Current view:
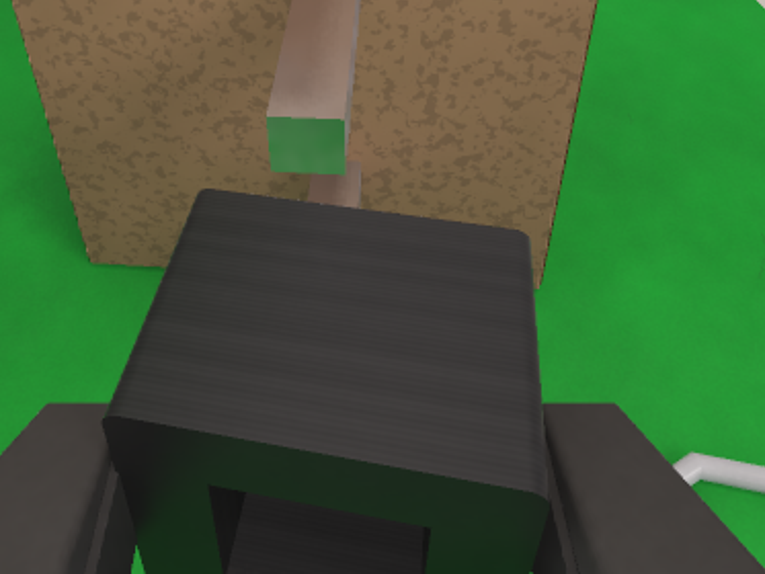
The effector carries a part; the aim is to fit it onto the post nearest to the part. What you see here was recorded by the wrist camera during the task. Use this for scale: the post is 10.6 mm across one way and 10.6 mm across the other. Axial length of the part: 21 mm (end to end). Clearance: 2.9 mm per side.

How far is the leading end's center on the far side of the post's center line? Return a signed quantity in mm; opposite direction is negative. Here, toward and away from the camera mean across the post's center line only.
-6.0

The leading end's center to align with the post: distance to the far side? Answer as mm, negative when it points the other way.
6.0

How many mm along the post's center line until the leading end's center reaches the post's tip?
27.4 mm

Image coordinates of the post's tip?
(306, 146)

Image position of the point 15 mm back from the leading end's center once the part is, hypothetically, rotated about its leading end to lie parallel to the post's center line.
(346, 475)

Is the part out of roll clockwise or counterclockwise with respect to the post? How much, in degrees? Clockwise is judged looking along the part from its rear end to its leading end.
1 degree clockwise

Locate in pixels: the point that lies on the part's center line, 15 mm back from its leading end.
(331, 471)

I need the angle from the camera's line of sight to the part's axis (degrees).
56

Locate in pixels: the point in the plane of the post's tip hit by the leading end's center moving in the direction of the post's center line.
(367, 120)

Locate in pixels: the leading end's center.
(356, 311)

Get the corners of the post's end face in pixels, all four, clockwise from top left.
(265, 116), (344, 119), (345, 175), (271, 171)
